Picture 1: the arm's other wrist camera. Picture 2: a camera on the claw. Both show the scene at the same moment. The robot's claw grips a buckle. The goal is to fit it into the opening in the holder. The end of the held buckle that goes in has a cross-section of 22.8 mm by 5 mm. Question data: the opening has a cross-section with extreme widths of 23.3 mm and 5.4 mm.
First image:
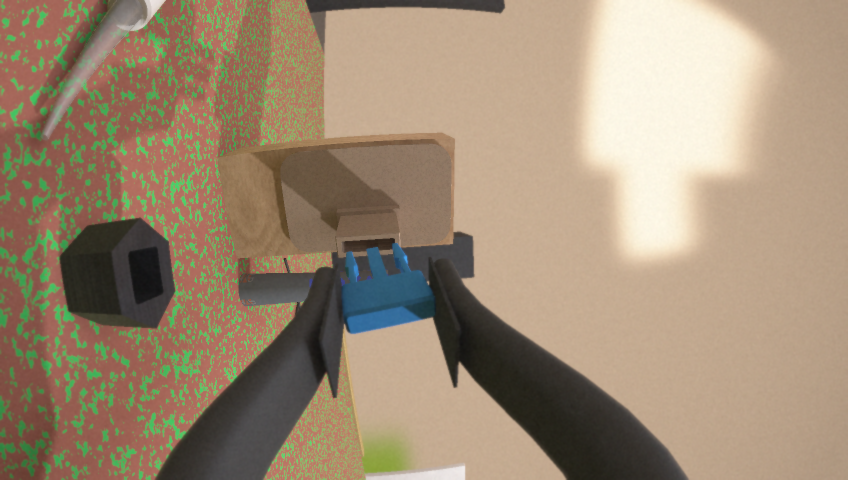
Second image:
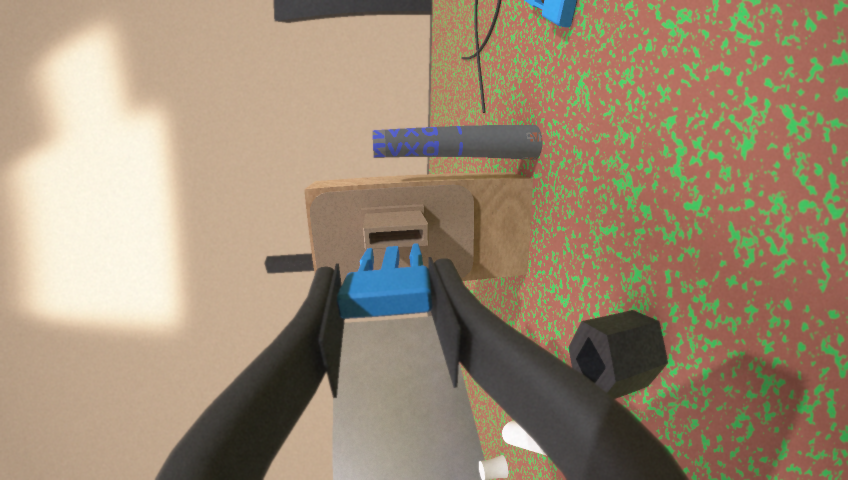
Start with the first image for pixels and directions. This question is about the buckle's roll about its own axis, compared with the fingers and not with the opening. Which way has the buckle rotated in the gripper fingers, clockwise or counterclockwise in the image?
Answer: Counterclockwise
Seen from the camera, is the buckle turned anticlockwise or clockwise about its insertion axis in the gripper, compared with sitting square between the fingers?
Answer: Anticlockwise
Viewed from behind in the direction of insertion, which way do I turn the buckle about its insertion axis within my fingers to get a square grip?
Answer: Clockwise
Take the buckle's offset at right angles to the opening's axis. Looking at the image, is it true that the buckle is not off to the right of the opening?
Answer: No
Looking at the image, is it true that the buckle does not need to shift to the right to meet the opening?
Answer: Yes
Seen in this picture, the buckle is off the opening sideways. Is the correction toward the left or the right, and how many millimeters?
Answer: Toward the left, 1.9 mm
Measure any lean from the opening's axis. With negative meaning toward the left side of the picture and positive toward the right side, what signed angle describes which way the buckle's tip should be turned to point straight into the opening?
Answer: +7°
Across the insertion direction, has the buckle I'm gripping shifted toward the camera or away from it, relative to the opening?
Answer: It has shifted toward the camera.
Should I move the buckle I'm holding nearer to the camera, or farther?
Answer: I should move it farther.
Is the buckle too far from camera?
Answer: No
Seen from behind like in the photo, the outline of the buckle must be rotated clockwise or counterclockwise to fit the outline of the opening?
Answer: clockwise
